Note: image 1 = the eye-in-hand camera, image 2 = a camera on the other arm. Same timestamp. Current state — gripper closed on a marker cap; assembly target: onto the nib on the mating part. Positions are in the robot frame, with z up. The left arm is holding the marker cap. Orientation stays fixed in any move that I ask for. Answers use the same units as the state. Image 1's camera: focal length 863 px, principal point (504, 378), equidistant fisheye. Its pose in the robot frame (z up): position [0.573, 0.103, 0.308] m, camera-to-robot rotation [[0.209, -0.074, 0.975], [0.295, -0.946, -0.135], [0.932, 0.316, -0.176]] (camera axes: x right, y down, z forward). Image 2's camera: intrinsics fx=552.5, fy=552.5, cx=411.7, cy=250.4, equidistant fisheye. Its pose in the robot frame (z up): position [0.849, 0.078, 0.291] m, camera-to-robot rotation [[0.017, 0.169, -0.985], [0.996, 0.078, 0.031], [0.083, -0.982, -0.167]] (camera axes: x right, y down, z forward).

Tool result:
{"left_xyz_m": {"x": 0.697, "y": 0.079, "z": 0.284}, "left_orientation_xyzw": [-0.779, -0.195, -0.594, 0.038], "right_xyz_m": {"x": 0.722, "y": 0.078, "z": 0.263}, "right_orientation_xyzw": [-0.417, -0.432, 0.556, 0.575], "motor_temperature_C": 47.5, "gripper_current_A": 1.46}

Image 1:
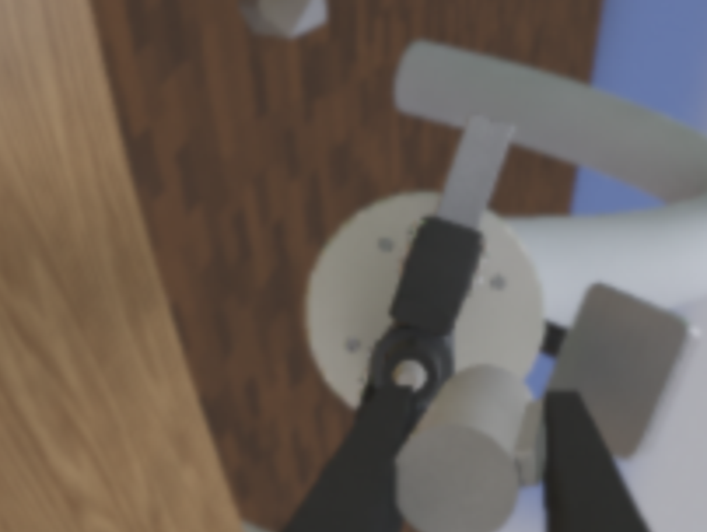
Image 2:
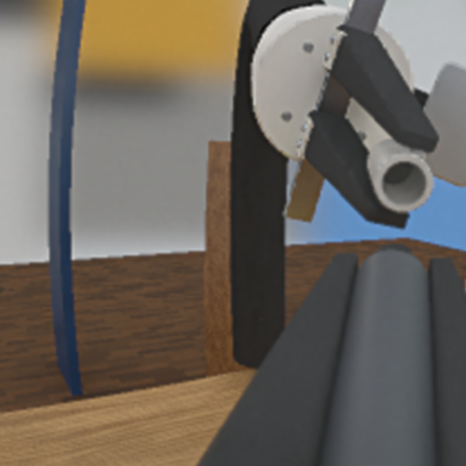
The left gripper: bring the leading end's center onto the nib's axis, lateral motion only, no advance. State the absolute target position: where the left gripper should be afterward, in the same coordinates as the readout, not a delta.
{"x": 0.693, "y": 0.078, "z": 0.271}
